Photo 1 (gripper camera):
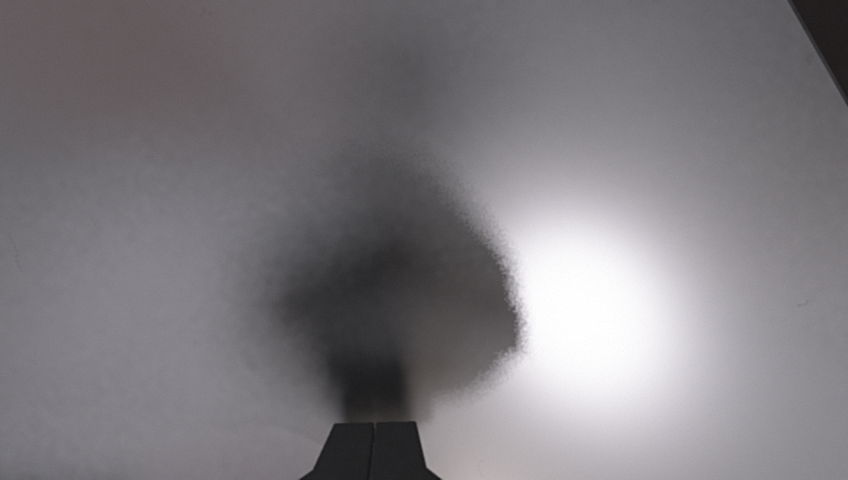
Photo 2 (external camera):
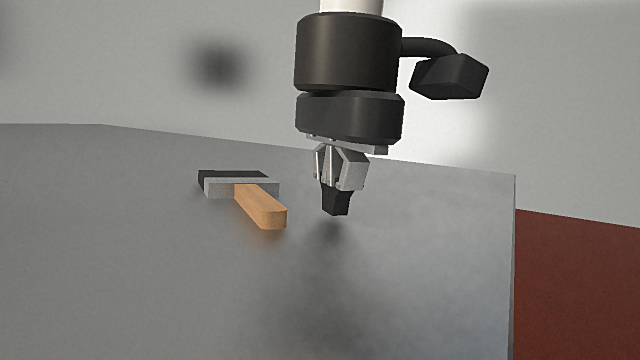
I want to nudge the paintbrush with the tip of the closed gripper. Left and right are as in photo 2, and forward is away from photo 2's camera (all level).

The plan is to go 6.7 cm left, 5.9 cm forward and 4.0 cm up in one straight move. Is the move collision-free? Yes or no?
Yes
